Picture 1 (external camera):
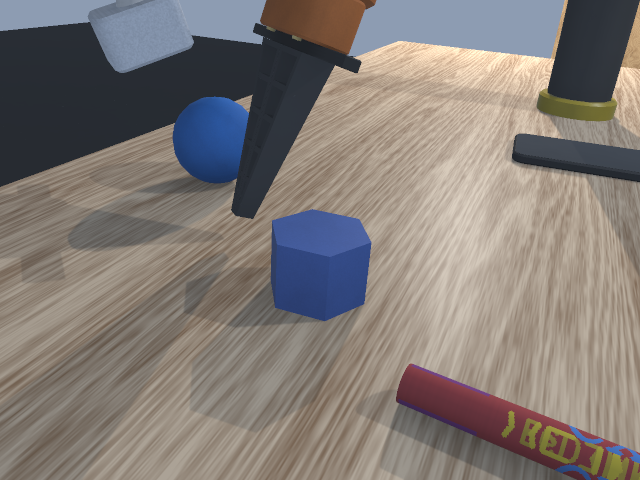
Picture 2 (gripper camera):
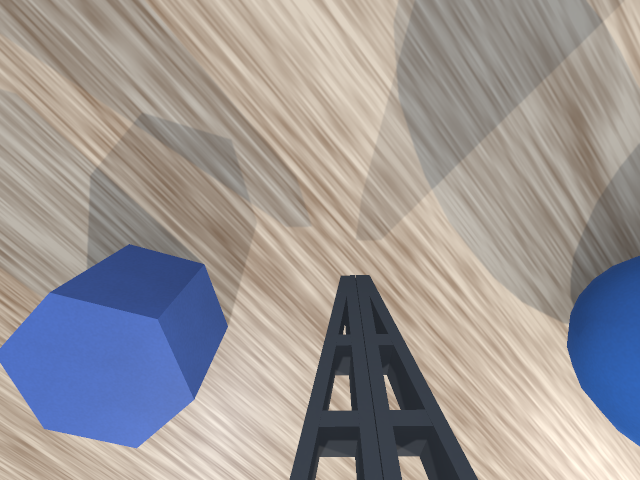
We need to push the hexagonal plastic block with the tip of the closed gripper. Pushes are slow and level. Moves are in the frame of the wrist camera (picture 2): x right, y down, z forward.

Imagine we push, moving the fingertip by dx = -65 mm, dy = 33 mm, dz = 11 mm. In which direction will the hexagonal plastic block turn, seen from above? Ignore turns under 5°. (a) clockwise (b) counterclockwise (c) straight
a
